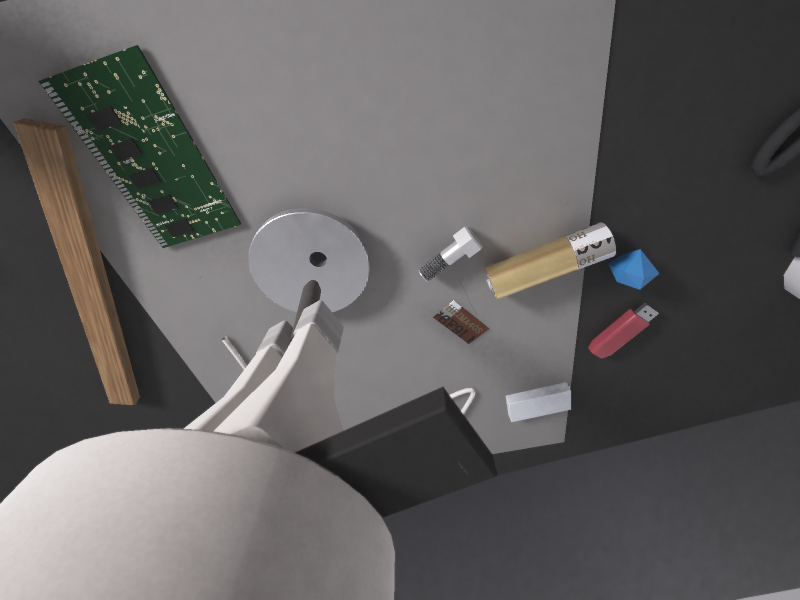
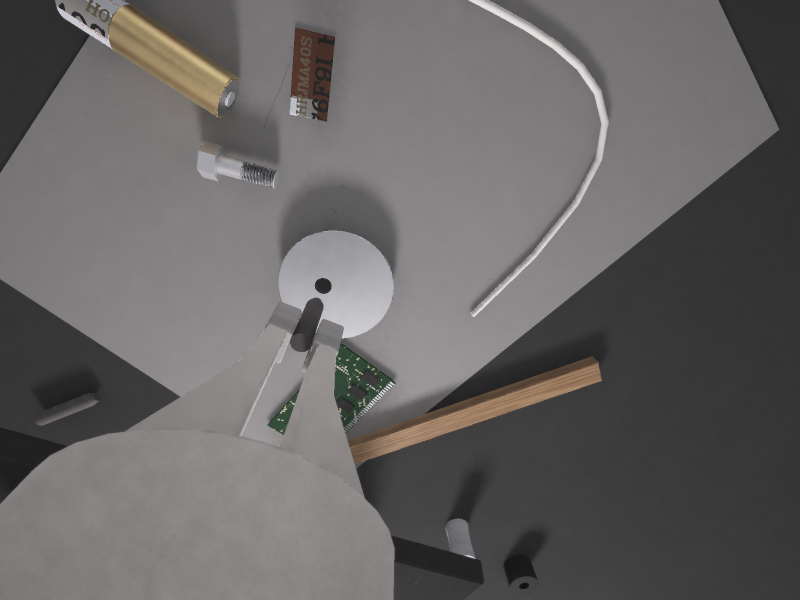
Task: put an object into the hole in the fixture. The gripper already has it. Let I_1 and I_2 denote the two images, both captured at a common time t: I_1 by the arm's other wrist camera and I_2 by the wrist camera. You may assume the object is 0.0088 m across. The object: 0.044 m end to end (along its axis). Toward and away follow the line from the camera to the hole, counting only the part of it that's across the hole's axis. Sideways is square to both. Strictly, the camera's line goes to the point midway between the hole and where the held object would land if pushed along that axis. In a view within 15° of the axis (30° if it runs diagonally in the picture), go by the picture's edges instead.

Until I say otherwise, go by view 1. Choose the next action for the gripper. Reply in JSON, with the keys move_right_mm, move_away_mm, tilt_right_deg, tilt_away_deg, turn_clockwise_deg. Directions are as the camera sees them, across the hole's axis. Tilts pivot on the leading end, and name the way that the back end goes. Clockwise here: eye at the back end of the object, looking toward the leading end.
{"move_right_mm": -0.3, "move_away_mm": 0.1, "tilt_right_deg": 0, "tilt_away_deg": 0, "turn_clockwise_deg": 0}
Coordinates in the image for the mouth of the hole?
(318,259)
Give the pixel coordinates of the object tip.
(313,284)
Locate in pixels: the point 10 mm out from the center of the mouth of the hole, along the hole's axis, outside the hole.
(316,268)
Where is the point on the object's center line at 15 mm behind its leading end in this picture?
(309,301)
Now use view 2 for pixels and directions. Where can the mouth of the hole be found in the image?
(323,286)
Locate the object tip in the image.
(316,302)
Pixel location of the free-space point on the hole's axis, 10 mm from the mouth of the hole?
(320,292)
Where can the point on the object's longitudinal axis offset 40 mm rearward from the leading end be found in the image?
(302,338)
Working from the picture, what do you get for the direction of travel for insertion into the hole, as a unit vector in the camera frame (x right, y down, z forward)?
[-0.06, -0.39, 0.92]
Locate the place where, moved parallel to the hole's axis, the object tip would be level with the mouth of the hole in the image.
(322,285)
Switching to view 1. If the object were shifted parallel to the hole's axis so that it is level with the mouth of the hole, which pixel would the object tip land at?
(318,259)
